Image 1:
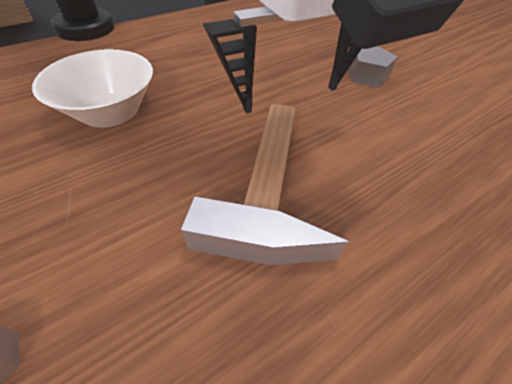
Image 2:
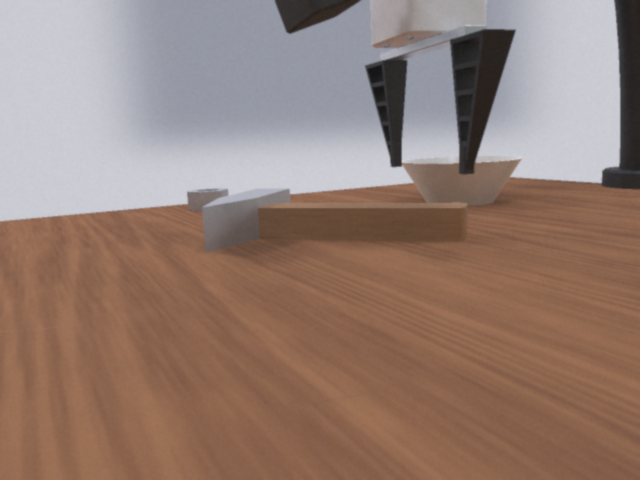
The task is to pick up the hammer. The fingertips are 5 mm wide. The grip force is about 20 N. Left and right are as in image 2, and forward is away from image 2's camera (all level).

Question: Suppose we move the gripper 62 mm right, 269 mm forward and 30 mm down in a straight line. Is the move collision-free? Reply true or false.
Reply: false
